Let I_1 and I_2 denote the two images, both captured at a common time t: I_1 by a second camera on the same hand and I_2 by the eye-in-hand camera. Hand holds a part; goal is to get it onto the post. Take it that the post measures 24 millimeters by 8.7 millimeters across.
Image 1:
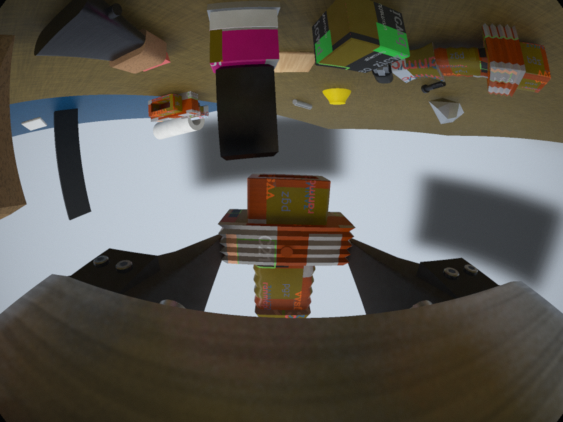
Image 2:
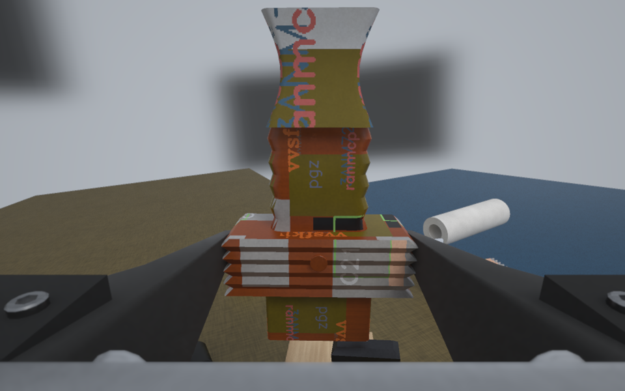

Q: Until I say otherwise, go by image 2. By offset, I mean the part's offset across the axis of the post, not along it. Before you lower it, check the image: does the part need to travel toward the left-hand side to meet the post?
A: No
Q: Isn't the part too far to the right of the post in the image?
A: No
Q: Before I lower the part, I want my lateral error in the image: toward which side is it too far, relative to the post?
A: The left.
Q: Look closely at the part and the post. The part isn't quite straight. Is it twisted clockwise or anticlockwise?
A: anticlockwise
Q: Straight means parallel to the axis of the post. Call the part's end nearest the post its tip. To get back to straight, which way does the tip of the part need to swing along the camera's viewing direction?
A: Toward the camera
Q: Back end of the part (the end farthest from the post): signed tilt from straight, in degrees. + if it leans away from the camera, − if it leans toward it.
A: -3°
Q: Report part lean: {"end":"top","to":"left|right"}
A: {"end":"top","to":"right"}
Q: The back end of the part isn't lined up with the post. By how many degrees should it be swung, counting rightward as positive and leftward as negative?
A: -5°
